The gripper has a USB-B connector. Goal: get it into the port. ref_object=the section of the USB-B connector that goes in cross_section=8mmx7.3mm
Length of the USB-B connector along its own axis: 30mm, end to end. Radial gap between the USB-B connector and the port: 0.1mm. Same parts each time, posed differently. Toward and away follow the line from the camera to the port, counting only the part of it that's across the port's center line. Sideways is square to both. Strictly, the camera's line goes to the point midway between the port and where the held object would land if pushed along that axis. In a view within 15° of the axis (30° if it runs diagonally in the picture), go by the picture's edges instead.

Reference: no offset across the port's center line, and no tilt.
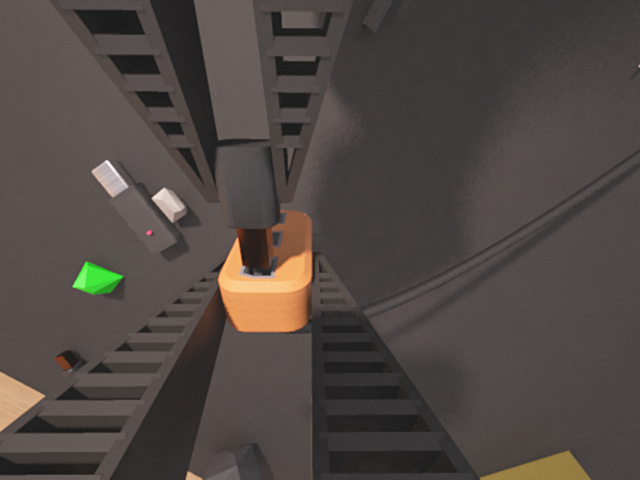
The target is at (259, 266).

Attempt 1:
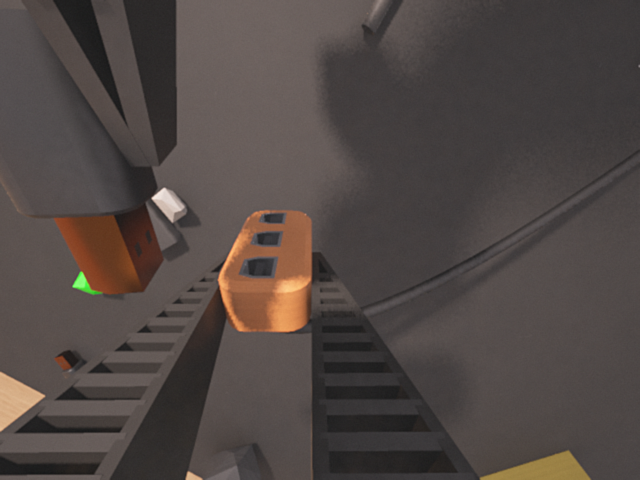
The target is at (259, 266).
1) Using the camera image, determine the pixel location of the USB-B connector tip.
(129, 277)
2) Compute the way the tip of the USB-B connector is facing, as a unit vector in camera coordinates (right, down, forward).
[-0.01, 0.86, 0.51]
